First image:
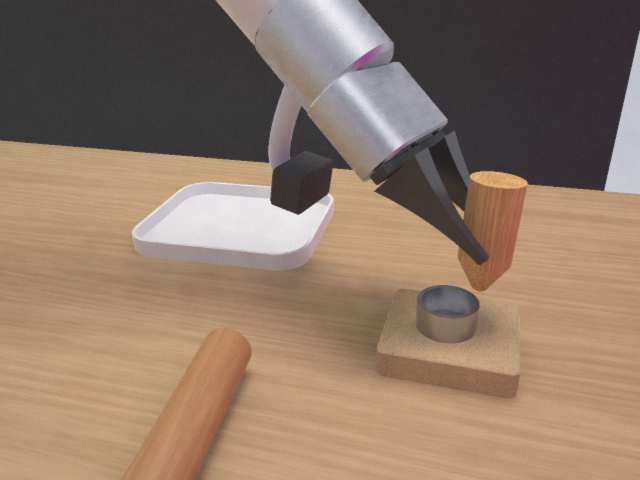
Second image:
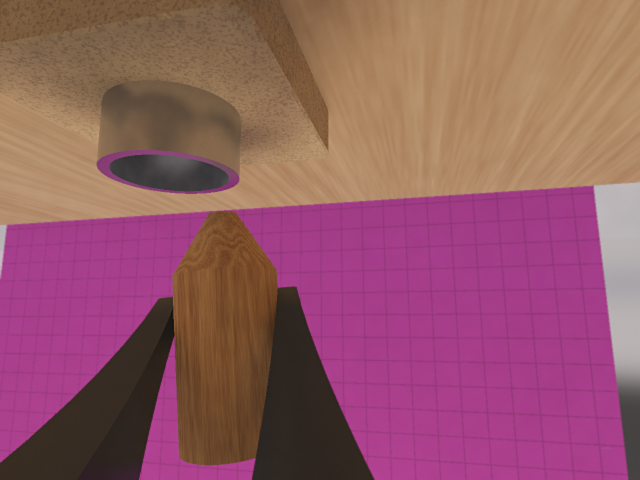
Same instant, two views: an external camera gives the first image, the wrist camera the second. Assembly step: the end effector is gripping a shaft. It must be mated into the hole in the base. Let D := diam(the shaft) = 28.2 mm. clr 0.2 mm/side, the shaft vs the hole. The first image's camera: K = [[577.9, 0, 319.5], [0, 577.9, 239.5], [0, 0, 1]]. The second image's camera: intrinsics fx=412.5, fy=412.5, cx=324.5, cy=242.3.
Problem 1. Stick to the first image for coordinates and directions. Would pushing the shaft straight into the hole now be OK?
No. Swing the shaft's rear end 3° left and 4° towards the camera, pivoting on its tip. Shift the shaft 16 mm left and 6 mm towards the camera. Then push it straight in.
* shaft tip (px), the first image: [479, 287]
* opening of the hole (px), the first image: [448, 300]
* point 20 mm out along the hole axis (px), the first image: [451, 269]
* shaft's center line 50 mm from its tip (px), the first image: [494, 202]
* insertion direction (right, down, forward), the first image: [0.01, 0.89, 0.45]
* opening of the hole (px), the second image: [172, 175]
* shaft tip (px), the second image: [222, 214]
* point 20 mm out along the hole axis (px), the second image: [167, 253]
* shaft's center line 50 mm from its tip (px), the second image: [232, 396]
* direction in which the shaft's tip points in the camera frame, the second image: [-0.09, -0.99, 0.13]
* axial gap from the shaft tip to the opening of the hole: 7 mm
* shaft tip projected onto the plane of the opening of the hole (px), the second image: [223, 190]
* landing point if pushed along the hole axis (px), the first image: [477, 298]
